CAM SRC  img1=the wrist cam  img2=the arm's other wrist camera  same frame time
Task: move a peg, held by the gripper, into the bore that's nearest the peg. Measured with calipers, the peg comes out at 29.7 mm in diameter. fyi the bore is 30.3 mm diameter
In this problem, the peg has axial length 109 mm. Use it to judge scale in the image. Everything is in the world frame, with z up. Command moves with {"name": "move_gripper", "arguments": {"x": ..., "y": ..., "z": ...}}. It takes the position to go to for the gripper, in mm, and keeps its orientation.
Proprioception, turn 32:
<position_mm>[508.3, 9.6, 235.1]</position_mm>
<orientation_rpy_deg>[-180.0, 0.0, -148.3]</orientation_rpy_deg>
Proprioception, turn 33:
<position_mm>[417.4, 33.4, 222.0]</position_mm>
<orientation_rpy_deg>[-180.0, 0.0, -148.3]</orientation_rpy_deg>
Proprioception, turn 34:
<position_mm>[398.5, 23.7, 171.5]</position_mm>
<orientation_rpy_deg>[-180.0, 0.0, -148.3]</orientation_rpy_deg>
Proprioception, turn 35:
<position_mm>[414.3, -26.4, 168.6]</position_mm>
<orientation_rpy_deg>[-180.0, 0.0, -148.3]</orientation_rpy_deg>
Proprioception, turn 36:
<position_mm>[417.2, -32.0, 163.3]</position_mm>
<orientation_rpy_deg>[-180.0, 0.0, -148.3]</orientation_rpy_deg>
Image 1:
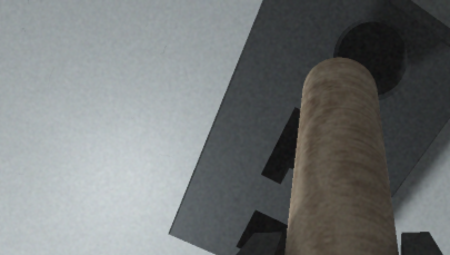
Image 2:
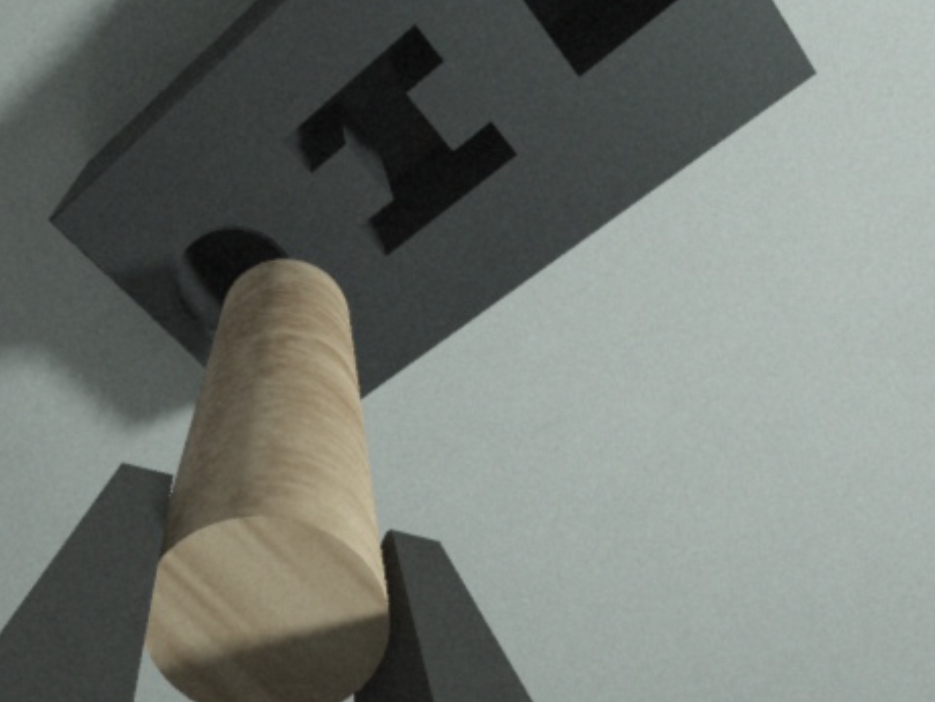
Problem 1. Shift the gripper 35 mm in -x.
{"name": "move_gripper", "arguments": {"x": 382.2, "y": -32.0, "z": 163.3}}

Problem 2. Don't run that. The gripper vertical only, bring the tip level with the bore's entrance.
{"name": "move_gripper", "arguments": {"x": 417.2, "y": -32.0, "z": 139.4}}
